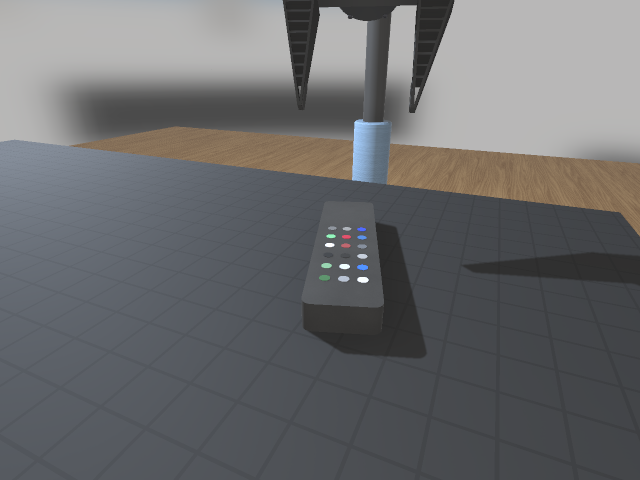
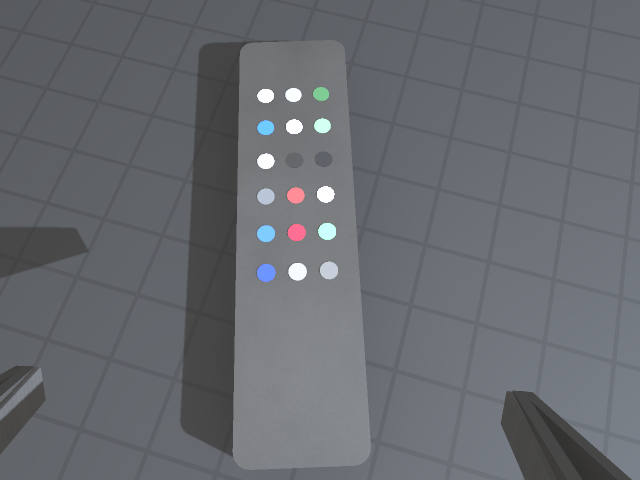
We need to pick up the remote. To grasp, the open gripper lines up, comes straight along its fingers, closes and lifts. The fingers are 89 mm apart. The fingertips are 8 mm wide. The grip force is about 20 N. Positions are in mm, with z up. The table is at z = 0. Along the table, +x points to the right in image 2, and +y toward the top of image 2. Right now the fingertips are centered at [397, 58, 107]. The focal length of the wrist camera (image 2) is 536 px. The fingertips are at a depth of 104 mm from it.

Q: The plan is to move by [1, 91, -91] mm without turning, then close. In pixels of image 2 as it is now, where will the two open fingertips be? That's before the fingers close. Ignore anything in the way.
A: [192, 177] and [407, 187]

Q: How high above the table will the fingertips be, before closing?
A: 16 mm

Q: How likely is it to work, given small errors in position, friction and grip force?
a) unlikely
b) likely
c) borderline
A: b

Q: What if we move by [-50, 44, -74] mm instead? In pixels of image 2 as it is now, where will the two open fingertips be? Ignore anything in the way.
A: [26, 275] and [277, 287]
